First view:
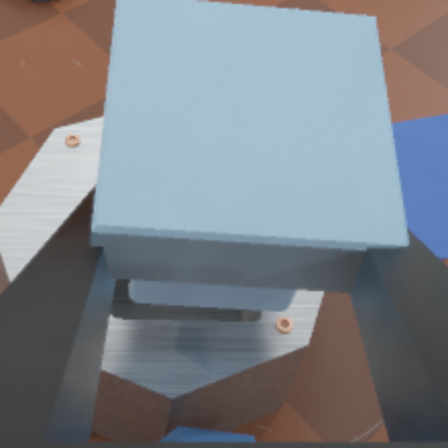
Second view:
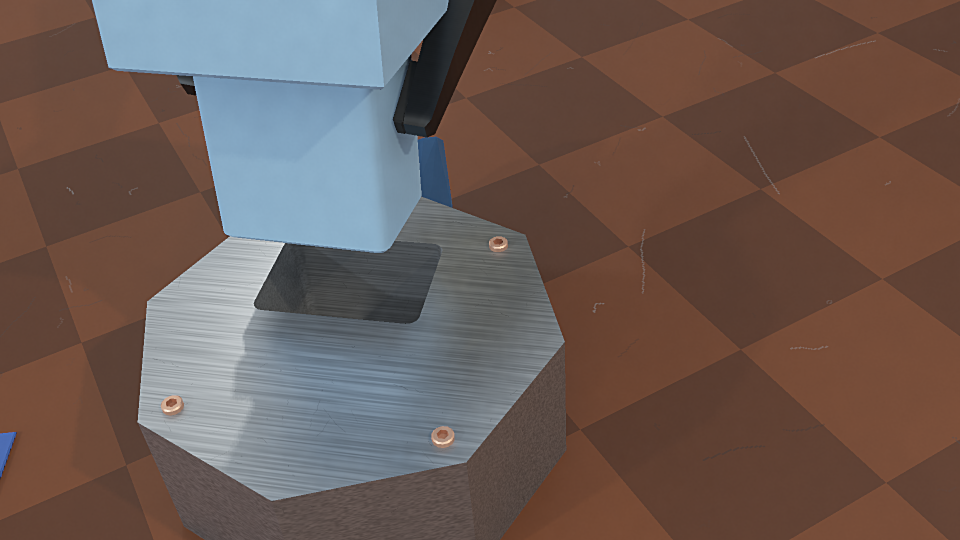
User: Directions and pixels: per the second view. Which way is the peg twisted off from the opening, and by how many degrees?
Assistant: Clockwise, 2°
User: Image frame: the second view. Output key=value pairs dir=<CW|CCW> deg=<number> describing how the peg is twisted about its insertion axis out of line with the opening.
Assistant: dir=CW deg=2
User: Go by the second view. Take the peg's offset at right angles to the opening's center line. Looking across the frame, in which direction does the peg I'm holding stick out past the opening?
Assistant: To the left.
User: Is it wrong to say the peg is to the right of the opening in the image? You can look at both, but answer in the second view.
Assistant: Yes
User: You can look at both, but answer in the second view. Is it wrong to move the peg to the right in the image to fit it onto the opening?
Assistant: No
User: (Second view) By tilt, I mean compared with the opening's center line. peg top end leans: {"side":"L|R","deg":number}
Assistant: {"side":"R","deg":4}
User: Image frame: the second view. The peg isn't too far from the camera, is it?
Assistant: Yes, it is.
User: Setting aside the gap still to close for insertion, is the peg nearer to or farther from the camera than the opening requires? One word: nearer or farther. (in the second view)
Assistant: farther
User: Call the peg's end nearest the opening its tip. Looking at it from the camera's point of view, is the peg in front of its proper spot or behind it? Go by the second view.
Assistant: behind
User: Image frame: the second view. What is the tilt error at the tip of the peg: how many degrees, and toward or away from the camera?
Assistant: 7° toward the camera
